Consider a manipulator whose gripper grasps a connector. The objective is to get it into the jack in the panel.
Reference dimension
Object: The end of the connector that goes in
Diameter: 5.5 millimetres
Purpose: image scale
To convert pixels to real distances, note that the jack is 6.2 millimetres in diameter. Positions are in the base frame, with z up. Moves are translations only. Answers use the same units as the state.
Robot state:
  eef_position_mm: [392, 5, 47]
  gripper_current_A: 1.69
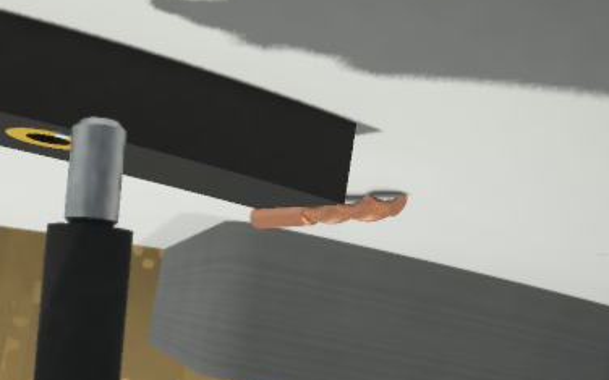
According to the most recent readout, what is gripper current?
1.69 A
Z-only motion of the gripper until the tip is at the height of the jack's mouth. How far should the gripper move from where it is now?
[0, 0, -2]
